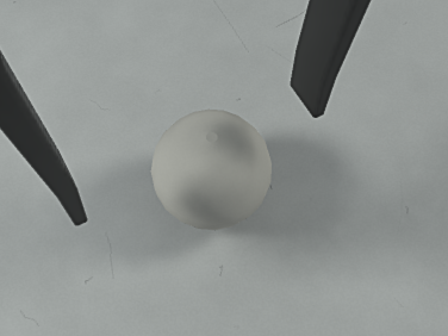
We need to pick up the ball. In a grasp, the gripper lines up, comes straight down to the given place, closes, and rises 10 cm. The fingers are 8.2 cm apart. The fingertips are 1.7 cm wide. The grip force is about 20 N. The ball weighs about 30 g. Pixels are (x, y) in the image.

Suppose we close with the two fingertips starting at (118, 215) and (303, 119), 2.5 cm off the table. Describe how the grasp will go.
It's held firmly, and lifts cleanly.
